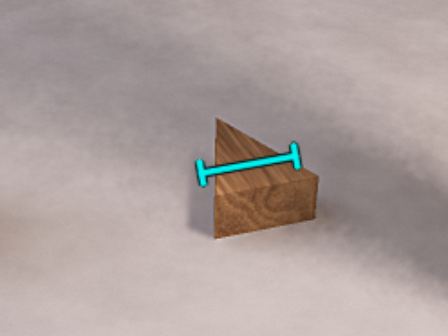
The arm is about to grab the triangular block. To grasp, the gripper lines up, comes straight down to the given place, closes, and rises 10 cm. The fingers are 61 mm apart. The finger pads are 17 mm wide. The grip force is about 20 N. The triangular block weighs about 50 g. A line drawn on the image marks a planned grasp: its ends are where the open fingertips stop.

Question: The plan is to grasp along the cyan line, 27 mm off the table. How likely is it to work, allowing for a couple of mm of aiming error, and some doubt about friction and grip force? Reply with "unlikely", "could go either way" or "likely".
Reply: likely
